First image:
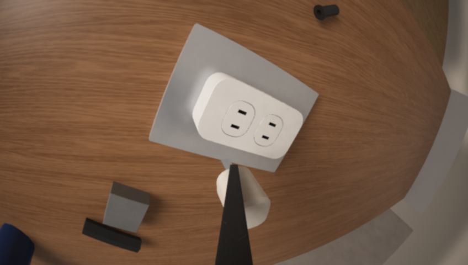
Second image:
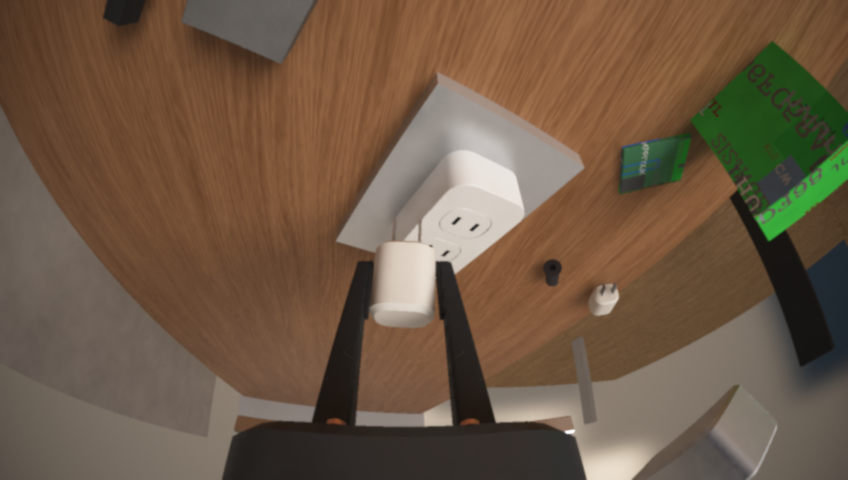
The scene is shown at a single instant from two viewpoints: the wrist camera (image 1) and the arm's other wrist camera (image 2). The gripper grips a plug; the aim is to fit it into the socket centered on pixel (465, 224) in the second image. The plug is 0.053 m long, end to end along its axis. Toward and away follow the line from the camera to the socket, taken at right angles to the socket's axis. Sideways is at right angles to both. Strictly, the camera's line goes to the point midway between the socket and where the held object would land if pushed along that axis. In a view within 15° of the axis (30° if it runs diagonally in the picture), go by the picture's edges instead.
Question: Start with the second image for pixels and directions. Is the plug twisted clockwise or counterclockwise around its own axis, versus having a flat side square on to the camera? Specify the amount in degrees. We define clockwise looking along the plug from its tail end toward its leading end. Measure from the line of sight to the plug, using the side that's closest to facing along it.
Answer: counterclockwise, 2 degrees
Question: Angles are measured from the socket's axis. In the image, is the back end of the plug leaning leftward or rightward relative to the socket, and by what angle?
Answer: Leftward, 2°
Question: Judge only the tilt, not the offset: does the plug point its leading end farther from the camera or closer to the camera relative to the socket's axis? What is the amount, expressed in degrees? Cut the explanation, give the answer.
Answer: closer, 1 degree
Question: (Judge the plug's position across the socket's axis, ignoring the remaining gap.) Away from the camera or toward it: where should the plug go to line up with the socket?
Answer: Away from it
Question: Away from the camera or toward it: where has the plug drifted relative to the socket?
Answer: Toward it
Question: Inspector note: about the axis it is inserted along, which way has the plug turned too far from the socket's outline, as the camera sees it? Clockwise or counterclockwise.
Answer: counterclockwise
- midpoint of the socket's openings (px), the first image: (238, 119)
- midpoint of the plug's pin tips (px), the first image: (224, 166)
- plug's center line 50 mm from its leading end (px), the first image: (250, 213)
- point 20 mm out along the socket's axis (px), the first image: (248, 130)
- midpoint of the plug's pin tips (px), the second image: (407, 222)
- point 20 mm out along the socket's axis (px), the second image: (468, 253)
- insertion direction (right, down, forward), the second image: [-0.01, -0.82, 0.58]
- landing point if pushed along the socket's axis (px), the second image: (408, 205)
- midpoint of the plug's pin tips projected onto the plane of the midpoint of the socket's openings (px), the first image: (220, 158)
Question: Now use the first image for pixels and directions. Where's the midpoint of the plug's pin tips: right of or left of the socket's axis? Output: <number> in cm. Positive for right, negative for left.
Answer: -2.93
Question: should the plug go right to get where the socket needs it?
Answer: yes
